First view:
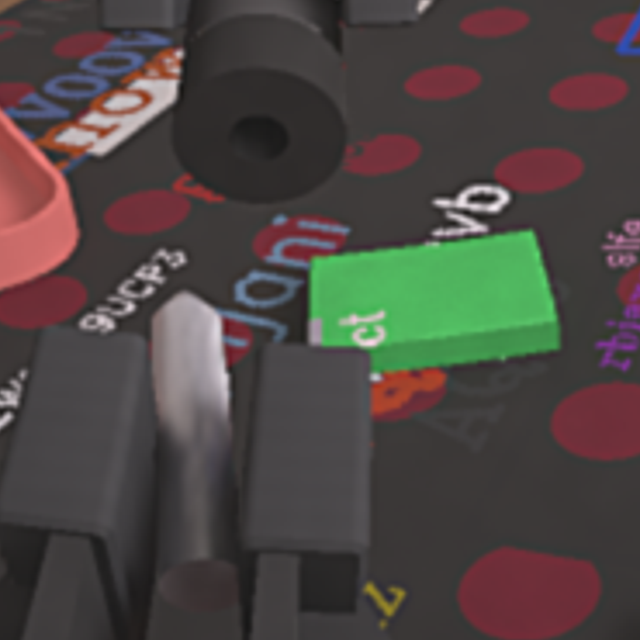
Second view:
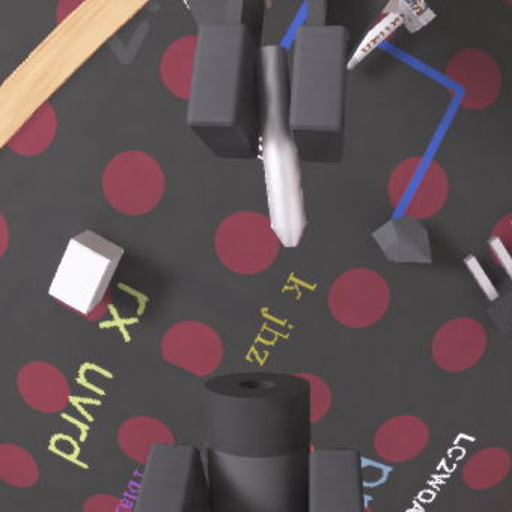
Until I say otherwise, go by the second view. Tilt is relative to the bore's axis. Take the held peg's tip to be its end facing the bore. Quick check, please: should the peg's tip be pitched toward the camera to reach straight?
Yes

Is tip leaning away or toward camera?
away

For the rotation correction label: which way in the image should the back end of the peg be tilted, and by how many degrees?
Right, 7.1°

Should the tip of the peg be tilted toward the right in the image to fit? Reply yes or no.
no

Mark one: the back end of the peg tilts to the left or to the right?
left

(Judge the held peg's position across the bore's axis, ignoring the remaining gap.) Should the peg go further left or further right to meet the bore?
left

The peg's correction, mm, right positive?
-5.5 mm

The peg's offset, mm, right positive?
5.5 mm
